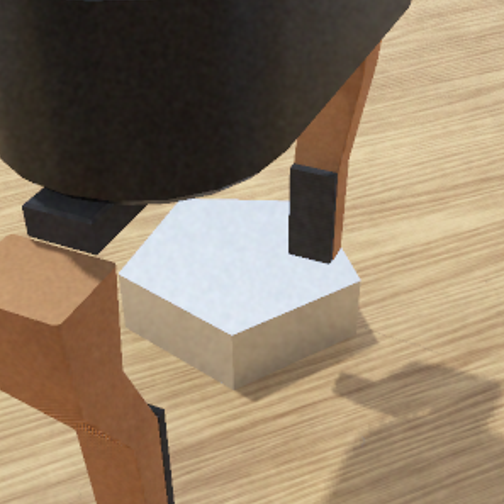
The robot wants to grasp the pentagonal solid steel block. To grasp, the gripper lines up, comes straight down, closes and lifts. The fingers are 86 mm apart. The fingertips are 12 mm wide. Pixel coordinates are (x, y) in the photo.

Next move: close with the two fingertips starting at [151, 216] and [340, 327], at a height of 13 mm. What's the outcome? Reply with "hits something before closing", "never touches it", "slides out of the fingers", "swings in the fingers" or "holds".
holds
